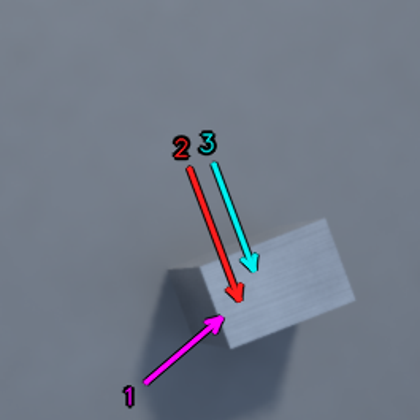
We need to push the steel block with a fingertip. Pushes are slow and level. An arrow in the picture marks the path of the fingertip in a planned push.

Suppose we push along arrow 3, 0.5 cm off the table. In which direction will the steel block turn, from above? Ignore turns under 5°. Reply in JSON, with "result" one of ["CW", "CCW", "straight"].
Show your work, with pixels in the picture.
The push goes from (214, 164) to (253, 269).
In the picture, it goes mostly down.
The center of mass is at (255, 283). Projected to the push's height, it's at (243, 284).
The push's line passes right of the center of mass.
Pushing down, right of the center of mass, turns it clockwise.
Answer: {"result": "CW"}
